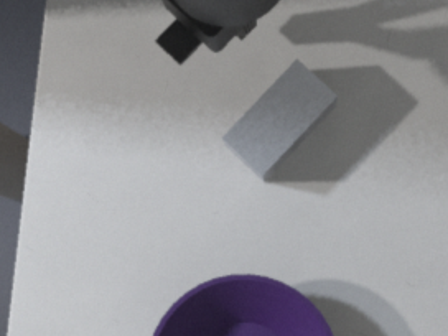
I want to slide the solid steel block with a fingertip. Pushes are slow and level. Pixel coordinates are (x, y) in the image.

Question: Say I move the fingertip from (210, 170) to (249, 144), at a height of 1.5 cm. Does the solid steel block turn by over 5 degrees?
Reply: No.

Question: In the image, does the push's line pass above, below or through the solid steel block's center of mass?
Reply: Through it

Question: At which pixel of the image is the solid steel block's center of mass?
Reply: (280, 121)

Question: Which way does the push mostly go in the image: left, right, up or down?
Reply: right
